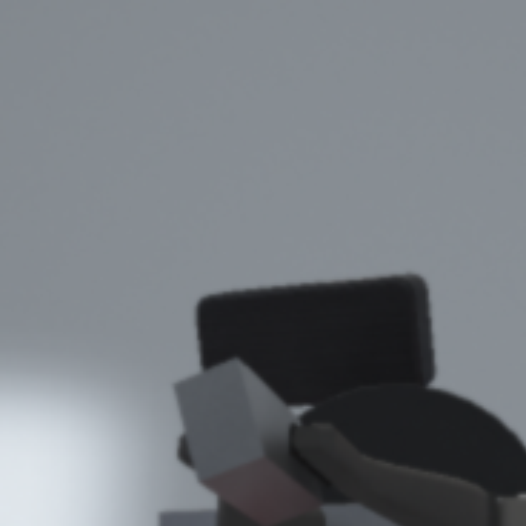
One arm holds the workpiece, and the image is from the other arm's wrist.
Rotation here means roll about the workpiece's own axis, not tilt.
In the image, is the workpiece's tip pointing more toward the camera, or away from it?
toward
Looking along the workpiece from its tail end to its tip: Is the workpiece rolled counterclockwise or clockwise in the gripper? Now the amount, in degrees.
19° clockwise
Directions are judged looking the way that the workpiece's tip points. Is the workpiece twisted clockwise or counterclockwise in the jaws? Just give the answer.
clockwise
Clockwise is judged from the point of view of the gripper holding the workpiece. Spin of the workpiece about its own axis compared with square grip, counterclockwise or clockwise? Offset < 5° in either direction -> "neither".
clockwise
